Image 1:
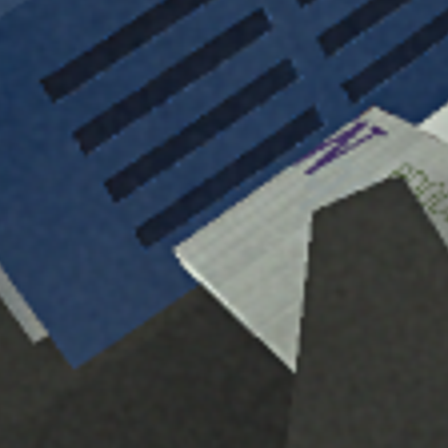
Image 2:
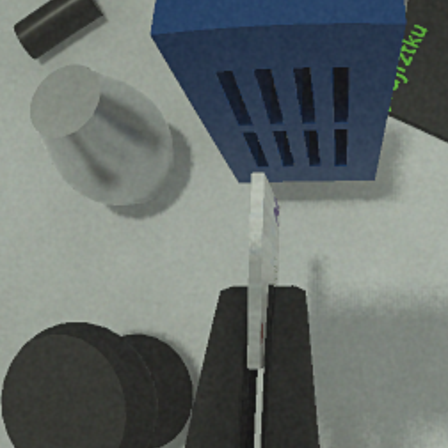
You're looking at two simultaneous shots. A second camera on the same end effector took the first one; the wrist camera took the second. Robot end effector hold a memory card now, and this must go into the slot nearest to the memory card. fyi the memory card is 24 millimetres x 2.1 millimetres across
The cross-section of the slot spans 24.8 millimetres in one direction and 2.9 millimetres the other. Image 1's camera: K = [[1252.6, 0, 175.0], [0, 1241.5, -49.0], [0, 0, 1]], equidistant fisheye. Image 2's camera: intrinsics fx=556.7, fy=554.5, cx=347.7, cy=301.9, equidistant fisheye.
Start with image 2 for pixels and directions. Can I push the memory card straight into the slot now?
Yes. It's lined up and straight, so push it straight in.
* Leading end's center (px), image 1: (279, 184)
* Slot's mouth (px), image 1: (204, 129)
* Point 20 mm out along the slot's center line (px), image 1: (284, 187)
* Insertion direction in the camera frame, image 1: [-0.36, -0.15, 0.92]
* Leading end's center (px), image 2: (267, 191)
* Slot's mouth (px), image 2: (270, 99)
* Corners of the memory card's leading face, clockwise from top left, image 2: (251, 172), (264, 171), (280, 206), (269, 206)
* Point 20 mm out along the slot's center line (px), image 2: (267, 197)
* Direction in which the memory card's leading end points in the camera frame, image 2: [0.00, -1.00, 0.07]
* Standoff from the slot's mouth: 18.8 mm
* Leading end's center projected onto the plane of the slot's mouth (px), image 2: (270, 99)
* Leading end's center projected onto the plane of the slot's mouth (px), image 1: (204, 130)
